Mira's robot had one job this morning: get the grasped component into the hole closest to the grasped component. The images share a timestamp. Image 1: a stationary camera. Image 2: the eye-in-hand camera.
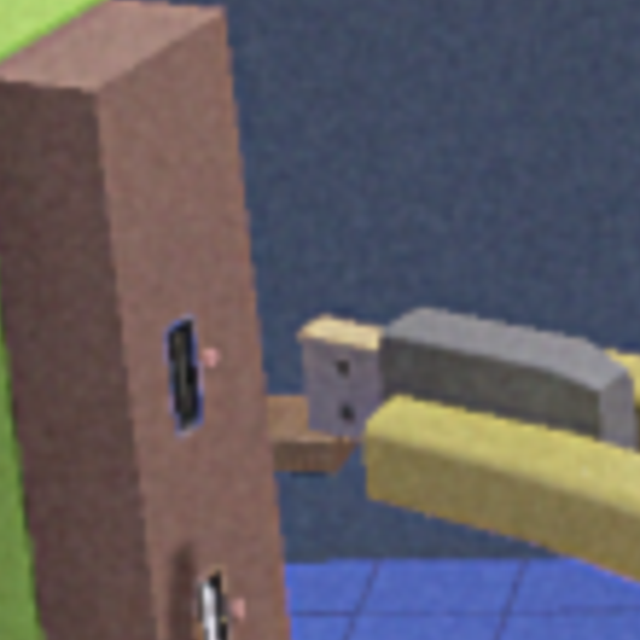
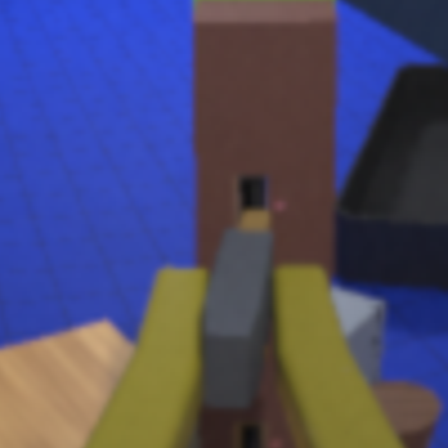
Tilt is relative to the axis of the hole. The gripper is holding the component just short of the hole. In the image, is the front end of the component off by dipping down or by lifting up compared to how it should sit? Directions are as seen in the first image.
up

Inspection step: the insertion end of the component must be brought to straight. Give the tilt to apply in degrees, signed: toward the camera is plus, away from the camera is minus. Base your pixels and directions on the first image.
5.2°

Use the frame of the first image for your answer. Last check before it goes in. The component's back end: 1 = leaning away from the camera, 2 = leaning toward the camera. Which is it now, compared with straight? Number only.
2

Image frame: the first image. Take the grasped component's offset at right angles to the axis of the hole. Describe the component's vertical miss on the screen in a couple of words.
Too far up

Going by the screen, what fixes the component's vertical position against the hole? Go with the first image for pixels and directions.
Bring it lower

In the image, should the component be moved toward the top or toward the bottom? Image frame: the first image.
Bottom
